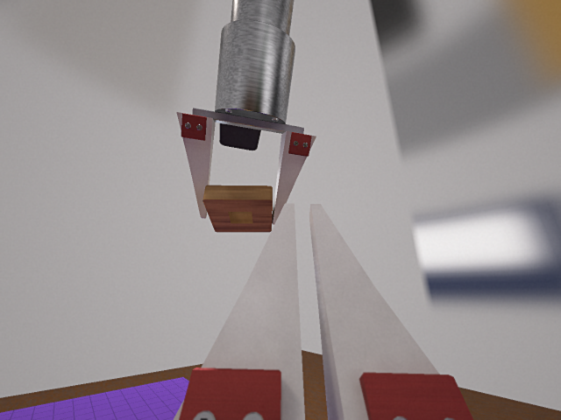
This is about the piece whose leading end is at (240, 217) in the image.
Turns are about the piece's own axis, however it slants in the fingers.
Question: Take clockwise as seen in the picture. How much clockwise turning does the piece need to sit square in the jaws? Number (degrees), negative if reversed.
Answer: 10
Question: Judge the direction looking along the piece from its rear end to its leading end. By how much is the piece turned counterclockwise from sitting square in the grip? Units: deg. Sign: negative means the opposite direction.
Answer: -10
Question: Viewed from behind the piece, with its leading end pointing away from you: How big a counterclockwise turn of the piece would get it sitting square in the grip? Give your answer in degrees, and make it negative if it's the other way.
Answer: 10
